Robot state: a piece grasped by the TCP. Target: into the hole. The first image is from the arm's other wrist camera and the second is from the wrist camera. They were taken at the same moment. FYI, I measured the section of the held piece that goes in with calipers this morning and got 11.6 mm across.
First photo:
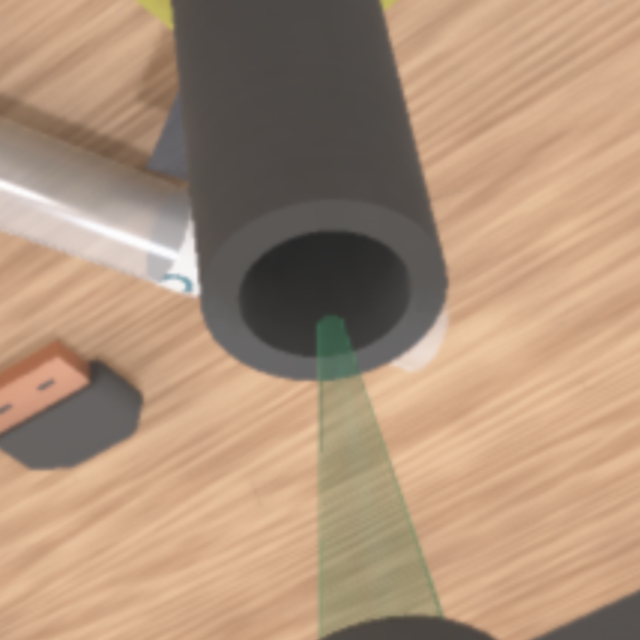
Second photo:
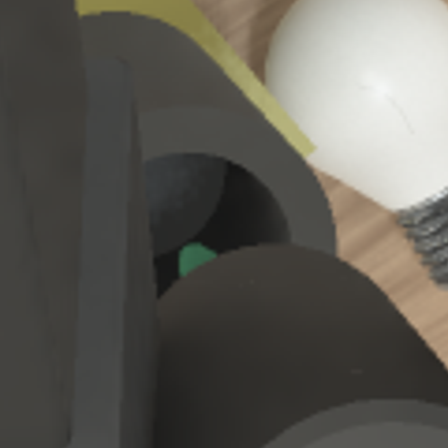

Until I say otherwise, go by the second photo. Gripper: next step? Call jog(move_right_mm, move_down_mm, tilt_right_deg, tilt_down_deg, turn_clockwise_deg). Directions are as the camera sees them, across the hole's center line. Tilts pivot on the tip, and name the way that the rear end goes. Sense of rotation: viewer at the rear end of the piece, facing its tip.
jog(0.0, 1.1, 0, 0, 0)
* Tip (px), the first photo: (330, 323)
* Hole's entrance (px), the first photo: (325, 296)
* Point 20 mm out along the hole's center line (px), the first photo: (352, 448)
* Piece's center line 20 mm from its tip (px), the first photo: (357, 482)
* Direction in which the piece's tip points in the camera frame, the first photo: [-0.17, -0.81, 0.57]
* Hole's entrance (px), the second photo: (187, 258)
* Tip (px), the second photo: (194, 258)
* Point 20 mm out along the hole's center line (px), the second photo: (220, 315)
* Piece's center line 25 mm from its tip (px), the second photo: (237, 332)
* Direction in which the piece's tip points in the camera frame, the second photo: [-0.17, -0.30, 0.94]
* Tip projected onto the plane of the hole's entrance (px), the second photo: (186, 245)
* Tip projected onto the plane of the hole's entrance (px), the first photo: (324, 289)
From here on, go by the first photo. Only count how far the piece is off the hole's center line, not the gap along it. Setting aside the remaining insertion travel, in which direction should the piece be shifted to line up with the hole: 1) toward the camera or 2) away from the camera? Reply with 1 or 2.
2
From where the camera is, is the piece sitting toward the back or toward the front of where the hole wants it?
front
